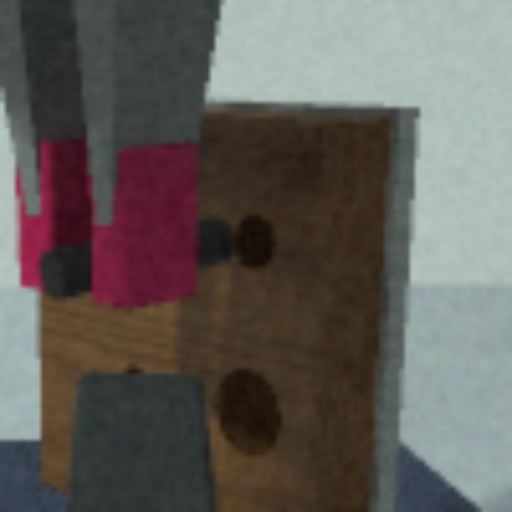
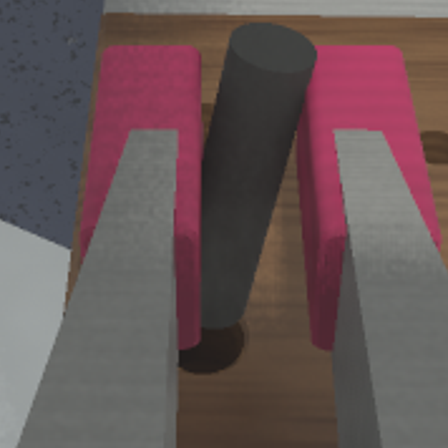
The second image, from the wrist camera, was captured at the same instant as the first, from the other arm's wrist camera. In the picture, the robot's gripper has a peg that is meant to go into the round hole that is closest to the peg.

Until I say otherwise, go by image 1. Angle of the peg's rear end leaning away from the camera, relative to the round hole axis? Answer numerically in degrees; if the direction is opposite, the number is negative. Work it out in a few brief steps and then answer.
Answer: Leading end at (220, 240)
30 mm back along its center line: (78, 269)
If it were straight, that would be at (93, 254)
The difference has a component of 19.4 px away from the camera
At about 3.63 px/mm, that's 19.4 / 3.63 = 5.3 mm
Its rear end leans asin(5.3 / 30) = 10° that way, so its leading end points toward the camera
So: +10
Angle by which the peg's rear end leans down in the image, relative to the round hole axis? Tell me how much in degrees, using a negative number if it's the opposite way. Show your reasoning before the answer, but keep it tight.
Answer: Leading end at (220, 240)
30 mm back along its center line: (78, 269)
If it were straight, that would be at (93, 254)
The difference has a component of 13.3 px down in the image
At about 5.86 px/mm, that's 13.3 / 5.86 = 2.3 mm
Its rear end leans asin(2.3 / 30) = 4° that way, so its leading end points up in the image
So: +4
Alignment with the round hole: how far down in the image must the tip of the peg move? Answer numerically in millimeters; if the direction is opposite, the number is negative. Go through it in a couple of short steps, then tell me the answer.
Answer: Leading end at (220, 240), round hole at (253, 242)
Gap along the axis ≈ 8.0 mm
Pushed straight in, it lands at (250, 236)
Its miss has a component of 5.6 px up in the image
Scale that way ≈ 5.38 px/mm
Offset = 5.6 / 5.38 = 1.0 mm
So: +1.0
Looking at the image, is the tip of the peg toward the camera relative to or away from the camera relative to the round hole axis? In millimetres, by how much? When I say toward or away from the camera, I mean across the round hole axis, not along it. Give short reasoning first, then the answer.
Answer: Image 1: leading end at (220, 240), round hole at (253, 242)
Image 2: leading end at (208, 300), round hole at (202, 335)
Let g be the gap along the axis, d the offset away from image 1's camera, and s the offset downward in image 1
s ≈ -1.0 mm
In image 1 it looks 5.9 mm out along the axis: 0.7 g + 0.71 d = 5.9
In image 2 it looks 0.6 mm across the axis (right is positive): 0.98 d - 0.2 s = 0.6
Solving: g = 8.0 mm, d = 0.4 mm
So: Away, 0.4 mm
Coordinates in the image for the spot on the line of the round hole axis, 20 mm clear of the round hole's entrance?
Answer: (174, 251)
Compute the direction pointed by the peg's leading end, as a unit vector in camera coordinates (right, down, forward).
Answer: [0.86, -0.23, 0.46]
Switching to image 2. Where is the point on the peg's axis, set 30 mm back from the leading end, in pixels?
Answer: (262, 91)
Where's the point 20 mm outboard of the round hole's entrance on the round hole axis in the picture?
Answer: (204, 224)
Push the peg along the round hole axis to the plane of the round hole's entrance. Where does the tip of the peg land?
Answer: (207, 341)
